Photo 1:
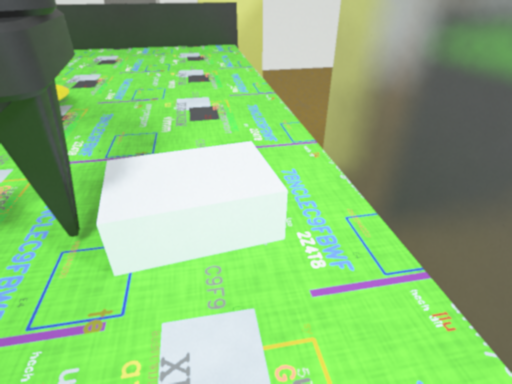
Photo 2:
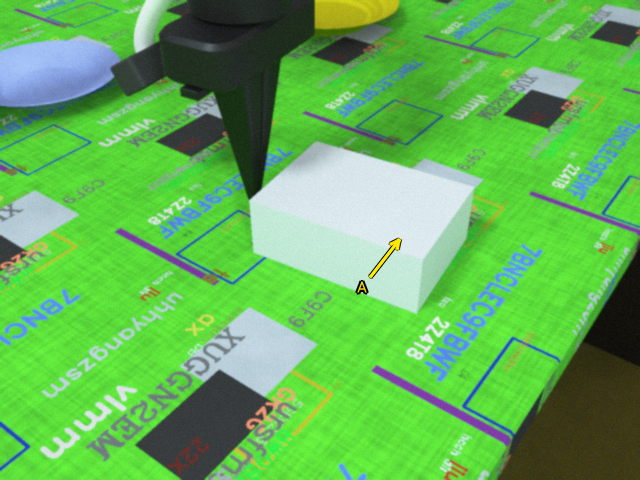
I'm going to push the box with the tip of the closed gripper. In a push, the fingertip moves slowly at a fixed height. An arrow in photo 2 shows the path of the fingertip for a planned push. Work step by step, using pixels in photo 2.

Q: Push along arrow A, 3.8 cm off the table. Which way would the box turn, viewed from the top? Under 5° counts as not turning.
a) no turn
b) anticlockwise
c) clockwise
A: Center of mass: (362, 220)
Path: (370, 276) to (398, 240)
Looking along the push, its line passes 3.9 cm right of the center of mass.
Pushing on the right turns it counterclockwise.
Answer: b
